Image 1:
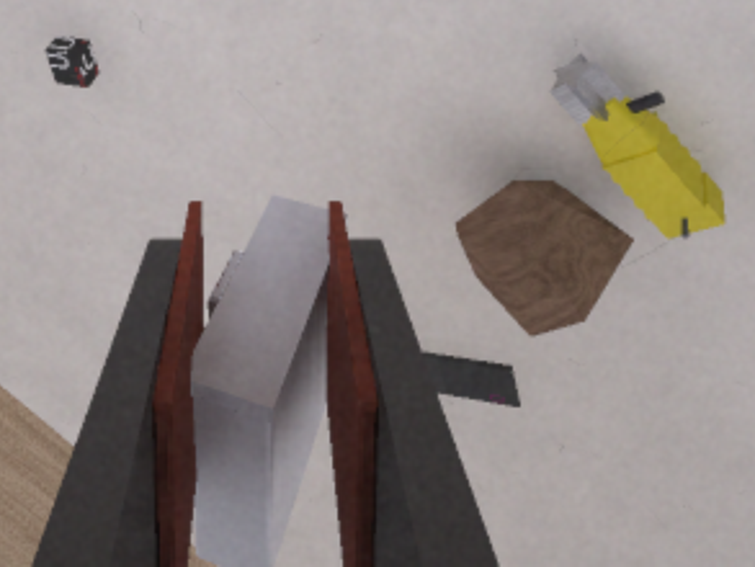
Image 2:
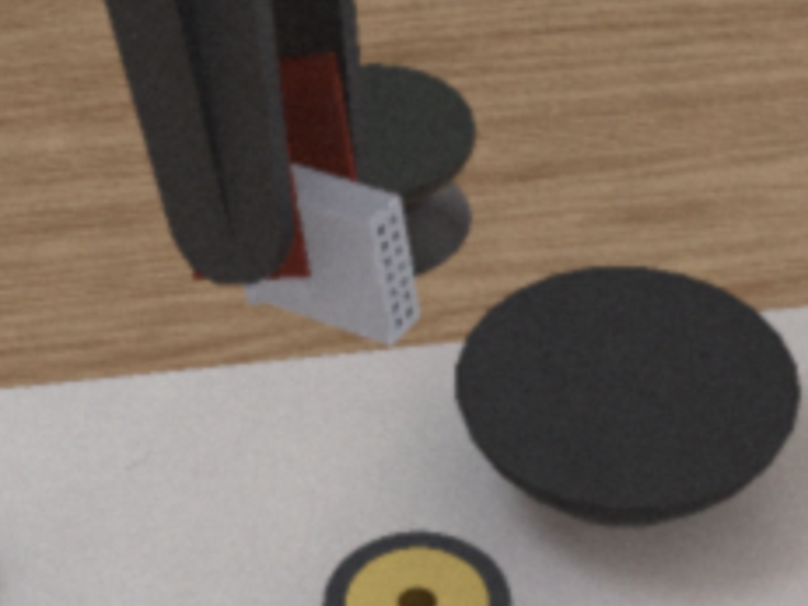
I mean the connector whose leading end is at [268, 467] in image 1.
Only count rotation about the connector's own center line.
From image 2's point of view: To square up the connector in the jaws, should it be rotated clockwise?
yes
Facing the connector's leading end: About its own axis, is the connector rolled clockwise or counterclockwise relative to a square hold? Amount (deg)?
counterclockwise, 20°
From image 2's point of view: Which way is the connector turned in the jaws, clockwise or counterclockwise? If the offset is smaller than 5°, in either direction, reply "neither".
counterclockwise
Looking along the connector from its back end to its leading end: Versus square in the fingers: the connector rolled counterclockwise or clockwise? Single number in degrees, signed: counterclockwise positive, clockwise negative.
-20
